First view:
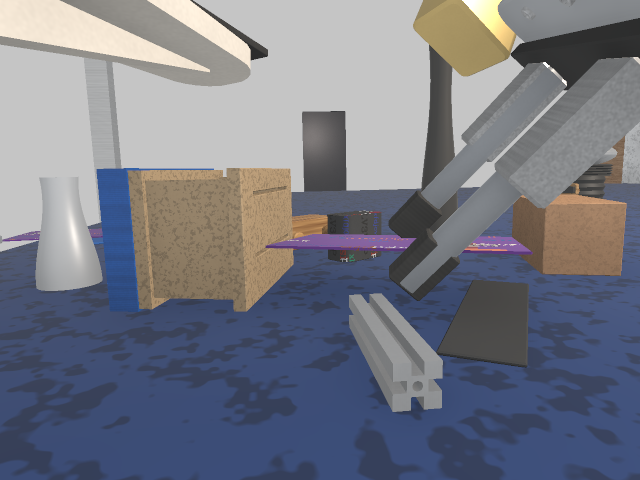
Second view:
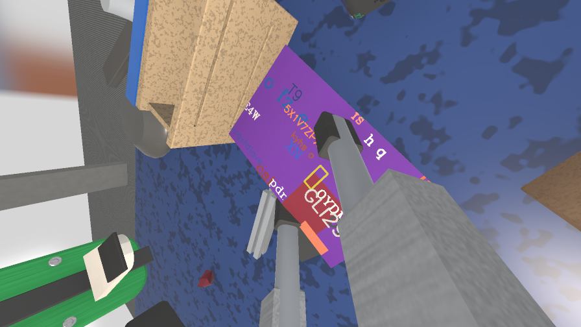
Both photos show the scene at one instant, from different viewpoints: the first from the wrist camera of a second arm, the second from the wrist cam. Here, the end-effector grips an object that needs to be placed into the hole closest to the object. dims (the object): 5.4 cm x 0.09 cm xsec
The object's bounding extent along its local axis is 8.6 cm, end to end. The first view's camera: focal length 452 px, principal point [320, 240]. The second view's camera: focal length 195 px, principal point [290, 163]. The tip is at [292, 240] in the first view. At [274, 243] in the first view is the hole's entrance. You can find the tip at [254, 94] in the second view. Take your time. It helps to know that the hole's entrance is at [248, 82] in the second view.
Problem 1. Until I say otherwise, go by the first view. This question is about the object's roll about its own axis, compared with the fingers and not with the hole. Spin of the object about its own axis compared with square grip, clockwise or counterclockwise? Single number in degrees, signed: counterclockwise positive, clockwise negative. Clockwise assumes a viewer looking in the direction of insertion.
-15

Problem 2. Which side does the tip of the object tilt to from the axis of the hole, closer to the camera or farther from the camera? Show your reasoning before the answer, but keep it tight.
If it were straight, the object would be seen about 78° from end-on
It's seen about 69° from end-on
Its rear end leans 78 - 69 = 9° closer to the camera, so its tip points farther from the camera
Final answer: farther

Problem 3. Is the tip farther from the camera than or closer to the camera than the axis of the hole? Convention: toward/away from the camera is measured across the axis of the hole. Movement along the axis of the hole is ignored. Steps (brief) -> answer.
The first view: tip at [292, 240], hole at [274, 243]
The second view: tip at [254, 94], hole at [248, 82]
Let g be the gap along the axis, d the offset away from the first view's camera, and s the offset downward in the first view
s ≈ -1.6 mm
In the first view it looks 7.1 mm out along the axis: 0.97 g + 0.25 d = 7.1
In the second view it looks 2.8 mm across the axis (down is positive): -0.99 d - 0.14 s = 2.8
Solving: g = 8.0 mm, d = -2.6 mm
Final answer: closer

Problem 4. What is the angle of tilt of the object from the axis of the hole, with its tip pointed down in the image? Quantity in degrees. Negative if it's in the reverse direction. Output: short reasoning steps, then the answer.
Tip at [292, 240]
50 mm back along its center line: [416, 242]
If it were straight, that would be at [417, 240]
The difference has a component of 2.3 px down in the image
At about 2.6 px/mm, that's 2.3 / 2.6 = 0.9 mm
Its rear end leans asin(0.9 / 50) = 1° that way, so its tip points up in the image
Final answer: -1

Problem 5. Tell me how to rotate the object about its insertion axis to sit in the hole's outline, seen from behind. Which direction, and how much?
Counterclockwise, 4 degrees
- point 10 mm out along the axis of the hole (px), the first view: [298, 243]
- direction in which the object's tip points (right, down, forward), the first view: [-0.96, -0.02, 0.29]
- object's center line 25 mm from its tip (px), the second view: [284, 128]
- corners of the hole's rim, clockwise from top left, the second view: [269, 28], [270, 29], [232, 125], [230, 125]
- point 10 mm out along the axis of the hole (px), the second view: [261, 92]
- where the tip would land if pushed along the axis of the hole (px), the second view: [244, 86]
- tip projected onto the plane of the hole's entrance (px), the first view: [273, 240]
